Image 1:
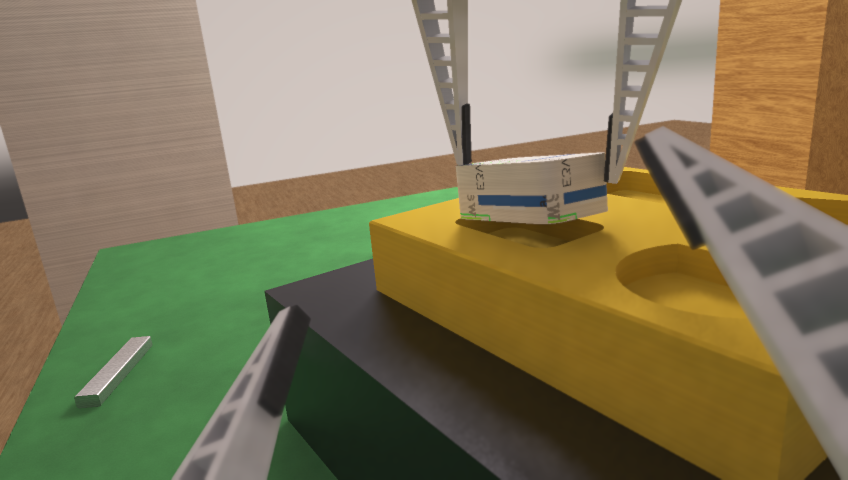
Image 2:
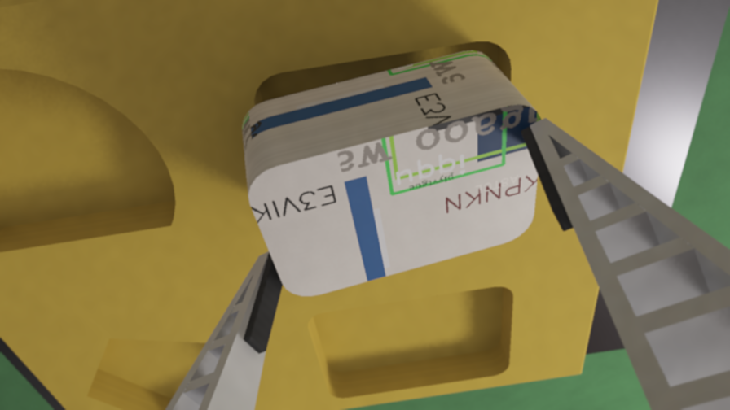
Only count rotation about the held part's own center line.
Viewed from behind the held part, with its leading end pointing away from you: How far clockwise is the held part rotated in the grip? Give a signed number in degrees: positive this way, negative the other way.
24
